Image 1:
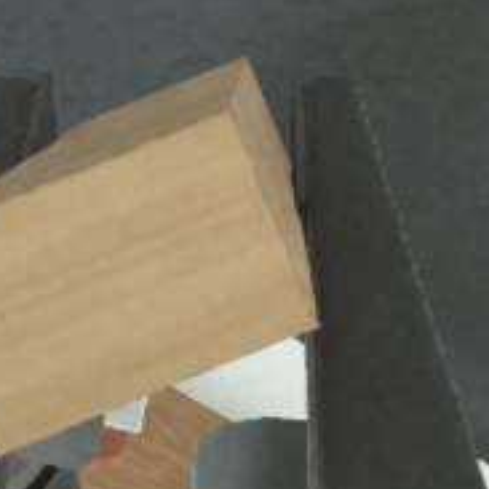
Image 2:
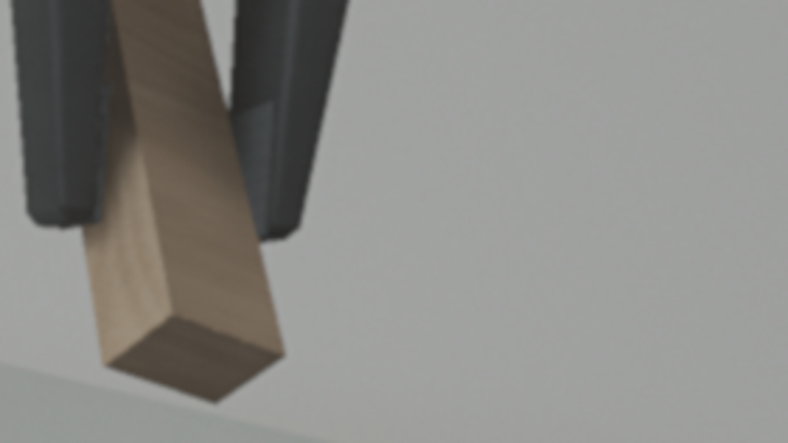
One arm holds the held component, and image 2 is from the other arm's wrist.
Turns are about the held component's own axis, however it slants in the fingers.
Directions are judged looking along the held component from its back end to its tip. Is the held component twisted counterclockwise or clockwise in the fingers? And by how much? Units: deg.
22.1 deg counterclockwise
